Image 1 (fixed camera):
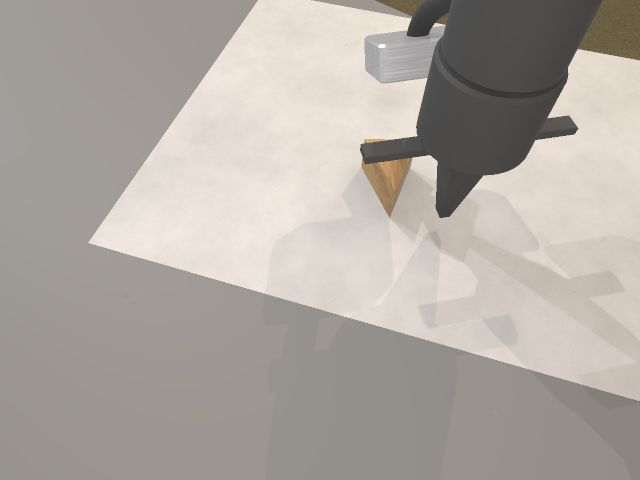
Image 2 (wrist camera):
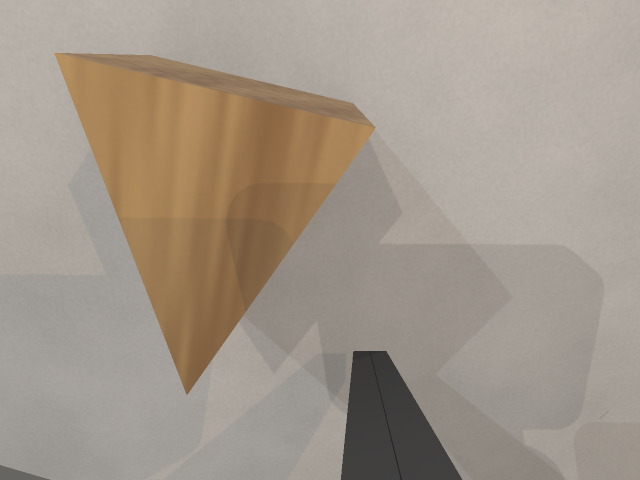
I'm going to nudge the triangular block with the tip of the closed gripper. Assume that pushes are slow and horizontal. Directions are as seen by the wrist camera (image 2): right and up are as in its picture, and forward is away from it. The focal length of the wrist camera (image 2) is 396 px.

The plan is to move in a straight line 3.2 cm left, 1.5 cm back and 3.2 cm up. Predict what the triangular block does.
It slides, and turns clockwise by about 35° (seen from above).
